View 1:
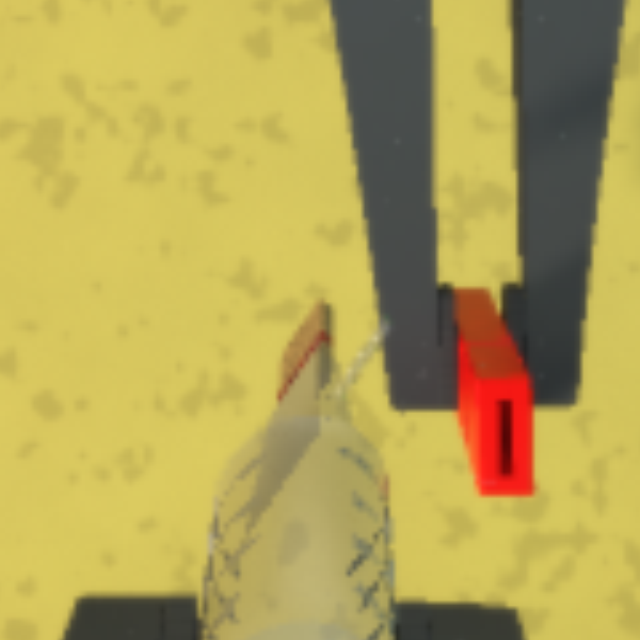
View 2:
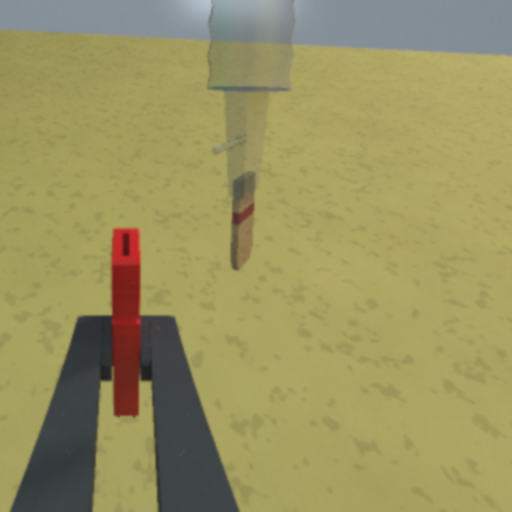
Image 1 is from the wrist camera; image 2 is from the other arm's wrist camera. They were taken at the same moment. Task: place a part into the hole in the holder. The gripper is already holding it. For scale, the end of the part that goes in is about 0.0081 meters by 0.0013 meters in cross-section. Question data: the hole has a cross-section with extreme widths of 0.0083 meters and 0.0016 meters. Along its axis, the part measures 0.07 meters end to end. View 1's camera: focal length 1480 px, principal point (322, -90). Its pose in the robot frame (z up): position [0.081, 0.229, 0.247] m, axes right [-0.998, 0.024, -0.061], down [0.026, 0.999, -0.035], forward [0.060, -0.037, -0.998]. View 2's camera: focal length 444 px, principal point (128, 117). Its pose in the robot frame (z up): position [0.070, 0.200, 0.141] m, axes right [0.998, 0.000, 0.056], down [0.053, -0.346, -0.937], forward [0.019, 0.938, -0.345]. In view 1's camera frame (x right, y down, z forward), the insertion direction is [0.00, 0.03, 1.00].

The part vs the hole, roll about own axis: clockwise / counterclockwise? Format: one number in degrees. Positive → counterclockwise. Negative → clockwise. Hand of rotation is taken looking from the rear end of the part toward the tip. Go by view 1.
-34
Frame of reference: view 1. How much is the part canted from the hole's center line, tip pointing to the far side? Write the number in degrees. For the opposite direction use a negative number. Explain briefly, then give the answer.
Tip at (307, 324)
30 mm back along its center line: (301, 483)
If it were straight, that would be at (301, 411)
The difference has a component of 74.0 px to the far side
At about 11.7 px/mm, that's 74.0 / 11.7 = 6.3 mm
Its rear end leans asin(6.3 / 30) = 12° that way, so its tip points to the near side
Final answer: -12
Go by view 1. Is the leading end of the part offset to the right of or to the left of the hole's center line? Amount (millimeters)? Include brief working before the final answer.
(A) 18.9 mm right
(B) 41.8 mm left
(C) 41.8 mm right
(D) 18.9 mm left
Tip at (307, 324), hole at (505, 437)
Gap along the axis ≈ 6.0 mm
Pushed straight in, it lands at (307, 311)
Its miss has a component of 171.3 px left
Scale that way ≈ 9.06 px/mm
Offset = 171.3 / 9.06 = 18.9 mm
Final answer: D
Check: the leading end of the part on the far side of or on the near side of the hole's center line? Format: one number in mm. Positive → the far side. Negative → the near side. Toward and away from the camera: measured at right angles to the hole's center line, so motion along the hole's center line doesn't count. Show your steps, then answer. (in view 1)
View 1: tip at (307, 324), hole at (505, 437)
View 2: tip at (241, 263), hole at (126, 243)
Let g be the gap along the axis, d the offset away from view 1's camera, and s the offset to the right in view 1
s ≈ -18.9 mm
In view 1 it looks -17.4 mm out along the axis: 0.32 g + 0.93 d + 0.16 s = -17.4
In view 2 it looks -3.6 mm out along the axis: 0.81 g + 0.58 d - 0.09 s = -3.6
Solving: g = 6.0 mm, d = -17.5 mm
Final answer: -17.5
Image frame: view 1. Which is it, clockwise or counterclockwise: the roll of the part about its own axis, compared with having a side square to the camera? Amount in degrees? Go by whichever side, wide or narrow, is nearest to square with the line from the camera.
30 degrees clockwise
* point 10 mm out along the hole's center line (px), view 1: (517, 469)
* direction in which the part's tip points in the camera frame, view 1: [0.01, -0.18, 0.98]
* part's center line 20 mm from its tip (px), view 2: (245, 158)
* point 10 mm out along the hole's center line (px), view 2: (125, 204)
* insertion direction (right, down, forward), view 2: [0.00, 0.94, 0.34]
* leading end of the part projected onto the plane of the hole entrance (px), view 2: (238, 289)
